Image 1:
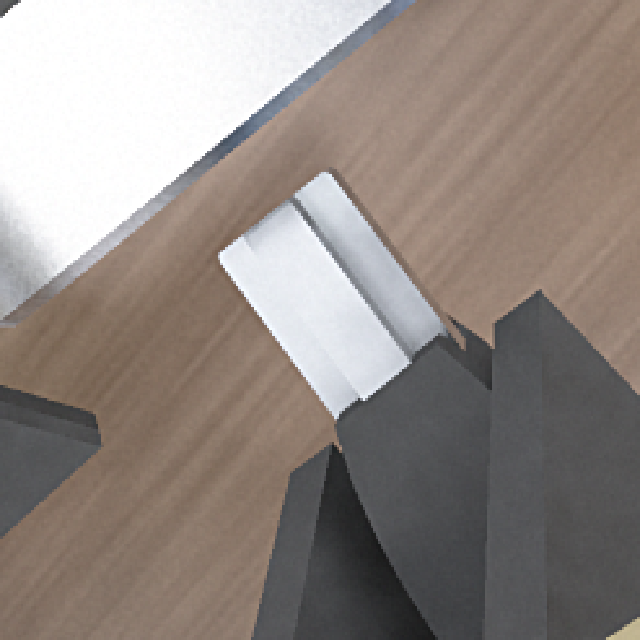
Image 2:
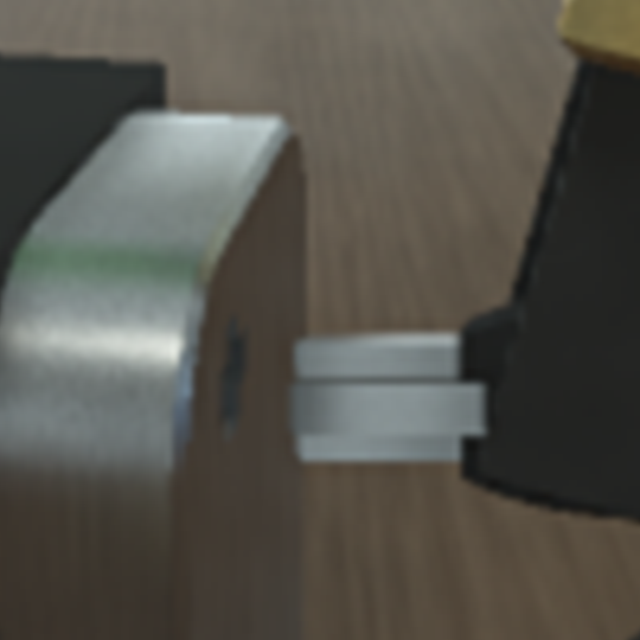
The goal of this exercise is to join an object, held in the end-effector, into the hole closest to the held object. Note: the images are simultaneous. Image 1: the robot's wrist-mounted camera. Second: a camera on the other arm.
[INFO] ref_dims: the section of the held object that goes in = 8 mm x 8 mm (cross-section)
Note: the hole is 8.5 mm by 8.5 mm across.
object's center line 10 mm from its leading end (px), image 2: (447, 397)

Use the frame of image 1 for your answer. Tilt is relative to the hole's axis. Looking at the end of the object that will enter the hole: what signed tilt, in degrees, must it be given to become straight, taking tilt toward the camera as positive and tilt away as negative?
5°

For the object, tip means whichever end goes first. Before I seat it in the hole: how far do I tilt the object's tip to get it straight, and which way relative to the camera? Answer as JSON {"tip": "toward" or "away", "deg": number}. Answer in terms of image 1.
{"tip": "toward", "deg": 5}

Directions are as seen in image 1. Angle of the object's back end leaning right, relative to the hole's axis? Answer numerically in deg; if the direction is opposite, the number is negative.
-2

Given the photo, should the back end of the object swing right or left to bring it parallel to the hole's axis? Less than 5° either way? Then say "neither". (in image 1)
neither
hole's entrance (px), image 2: (232, 376)
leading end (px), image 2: (301, 397)

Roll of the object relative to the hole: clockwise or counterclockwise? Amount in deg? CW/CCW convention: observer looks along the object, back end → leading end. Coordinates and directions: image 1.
clockwise, 15°

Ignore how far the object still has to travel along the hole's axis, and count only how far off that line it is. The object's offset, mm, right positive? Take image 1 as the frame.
1.8 mm

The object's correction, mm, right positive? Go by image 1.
-1.8 mm
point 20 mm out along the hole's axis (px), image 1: (423, 443)
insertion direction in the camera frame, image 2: [-0.99, -0.07, 0.10]
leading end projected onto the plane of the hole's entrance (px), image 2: (236, 392)
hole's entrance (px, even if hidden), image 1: (202, 169)
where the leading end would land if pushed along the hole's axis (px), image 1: (226, 148)
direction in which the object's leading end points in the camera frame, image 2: [-0.99, 0.01, 0.14]

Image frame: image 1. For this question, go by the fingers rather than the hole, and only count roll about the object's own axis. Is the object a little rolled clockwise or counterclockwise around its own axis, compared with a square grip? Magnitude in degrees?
clockwise, 15°

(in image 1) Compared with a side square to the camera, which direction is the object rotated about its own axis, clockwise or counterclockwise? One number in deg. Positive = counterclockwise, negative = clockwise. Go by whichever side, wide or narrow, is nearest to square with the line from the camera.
11

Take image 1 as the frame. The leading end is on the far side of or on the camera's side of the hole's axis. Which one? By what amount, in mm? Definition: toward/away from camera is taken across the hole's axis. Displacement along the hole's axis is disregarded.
far side, 1.1 mm

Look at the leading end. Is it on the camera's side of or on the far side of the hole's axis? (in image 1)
far side
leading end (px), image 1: (275, 209)

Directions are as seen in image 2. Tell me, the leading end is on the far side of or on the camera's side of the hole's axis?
far side
